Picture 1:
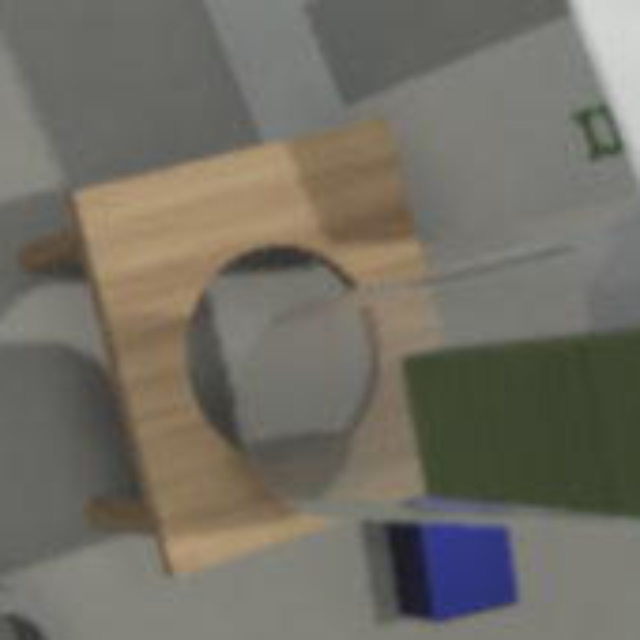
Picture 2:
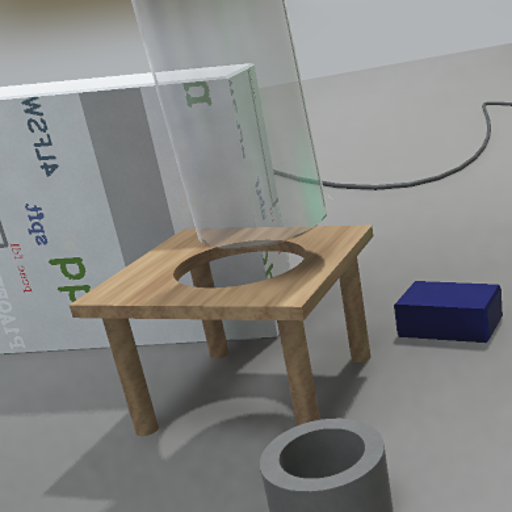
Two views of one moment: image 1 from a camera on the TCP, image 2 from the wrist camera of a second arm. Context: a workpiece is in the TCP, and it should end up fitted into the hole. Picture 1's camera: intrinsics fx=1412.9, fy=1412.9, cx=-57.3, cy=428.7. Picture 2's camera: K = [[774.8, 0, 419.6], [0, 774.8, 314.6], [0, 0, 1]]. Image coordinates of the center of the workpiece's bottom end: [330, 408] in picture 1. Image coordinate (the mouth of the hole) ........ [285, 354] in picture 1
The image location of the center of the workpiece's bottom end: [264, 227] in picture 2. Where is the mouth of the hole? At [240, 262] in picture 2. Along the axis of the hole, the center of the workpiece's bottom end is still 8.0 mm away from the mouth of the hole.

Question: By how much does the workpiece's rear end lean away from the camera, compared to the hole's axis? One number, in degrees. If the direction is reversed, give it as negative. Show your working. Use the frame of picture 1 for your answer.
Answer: Tip at [330, 408]
10 mm back along its center line: [374, 404]
If it were straight, that would be at [377, 406]
The difference has a component of 2.8 px toward the camera
At about 7.32 px/mm, that's 2.8 / 7.32 = 0.4 mm
Its rear end leans asin(0.4 / 10) = 2° that way, so its tip points away from the camera
So: -2
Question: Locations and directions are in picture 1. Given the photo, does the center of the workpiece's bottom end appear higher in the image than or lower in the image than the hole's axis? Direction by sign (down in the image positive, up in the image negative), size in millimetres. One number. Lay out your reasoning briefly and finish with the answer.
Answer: Tip at [330, 408], hole at [285, 354]
Gap along the axis ≈ 8.0 mm
Pushed straight in, it lands at [296, 410]
Its miss has a component of 56.9 px down in the image
Scale that way ≈ 7.65 px/mm
Offset = 56.9 / 7.65 = 7.4 mm
So: +7.4
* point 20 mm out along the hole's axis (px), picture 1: [374, 343]
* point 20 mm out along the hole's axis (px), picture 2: [222, 172]
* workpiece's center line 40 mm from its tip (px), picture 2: [217, 29]
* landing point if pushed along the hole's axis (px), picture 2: [271, 262]
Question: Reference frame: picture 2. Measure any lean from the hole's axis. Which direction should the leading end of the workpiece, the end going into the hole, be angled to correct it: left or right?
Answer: left
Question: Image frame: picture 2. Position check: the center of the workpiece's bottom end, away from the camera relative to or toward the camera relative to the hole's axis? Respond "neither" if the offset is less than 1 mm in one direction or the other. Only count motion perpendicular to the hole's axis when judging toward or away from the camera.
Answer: toward
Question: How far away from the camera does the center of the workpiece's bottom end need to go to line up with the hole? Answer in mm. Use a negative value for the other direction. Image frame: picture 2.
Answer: +3.8
